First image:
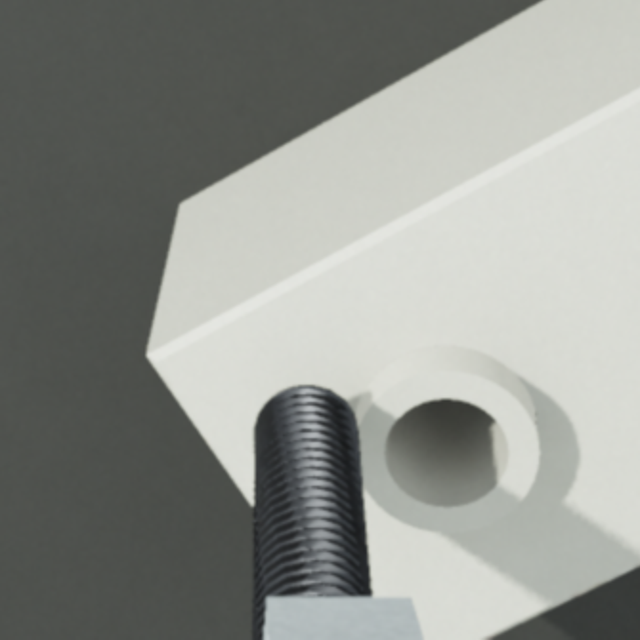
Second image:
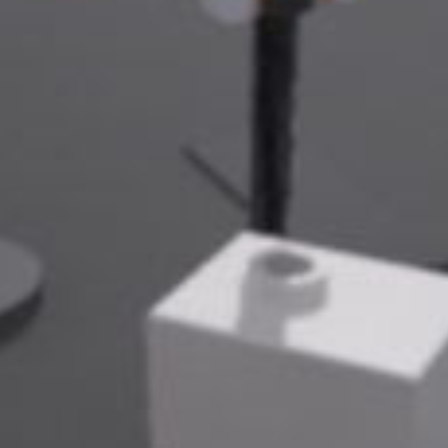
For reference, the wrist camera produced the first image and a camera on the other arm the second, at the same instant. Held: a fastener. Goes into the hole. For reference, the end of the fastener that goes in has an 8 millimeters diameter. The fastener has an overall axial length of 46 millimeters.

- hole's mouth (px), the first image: [446, 453]
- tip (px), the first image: [306, 429]
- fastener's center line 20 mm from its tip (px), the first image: [311, 575]
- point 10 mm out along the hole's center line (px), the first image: [449, 522]
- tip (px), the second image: [268, 228]
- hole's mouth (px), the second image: [288, 265]
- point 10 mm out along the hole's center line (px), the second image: [288, 210]
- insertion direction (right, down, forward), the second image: [-0.01, 0.86, 0.50]
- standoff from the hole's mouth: 1.9 mm
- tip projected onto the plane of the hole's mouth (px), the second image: [268, 238]
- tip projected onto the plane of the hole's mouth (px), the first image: [307, 416]

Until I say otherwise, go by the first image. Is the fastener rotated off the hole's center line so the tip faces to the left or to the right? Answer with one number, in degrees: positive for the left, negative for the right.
3

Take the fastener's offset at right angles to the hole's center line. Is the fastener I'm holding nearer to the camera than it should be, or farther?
It's nearer than it should be.

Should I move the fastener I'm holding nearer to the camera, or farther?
I should move it farther.

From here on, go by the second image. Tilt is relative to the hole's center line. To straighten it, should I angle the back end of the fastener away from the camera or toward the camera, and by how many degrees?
Away from the camera, 3 degrees

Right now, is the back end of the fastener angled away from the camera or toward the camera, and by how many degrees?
Toward the camera, 3 degrees
